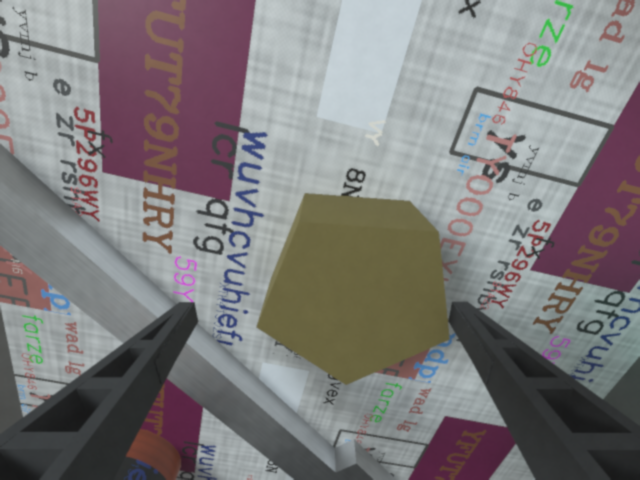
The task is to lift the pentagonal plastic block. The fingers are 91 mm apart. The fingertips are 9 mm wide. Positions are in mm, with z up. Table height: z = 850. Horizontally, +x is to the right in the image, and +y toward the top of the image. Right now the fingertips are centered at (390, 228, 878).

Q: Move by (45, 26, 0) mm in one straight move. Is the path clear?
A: No.

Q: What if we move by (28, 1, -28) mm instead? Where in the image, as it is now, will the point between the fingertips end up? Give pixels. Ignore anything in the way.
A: (385, 272)
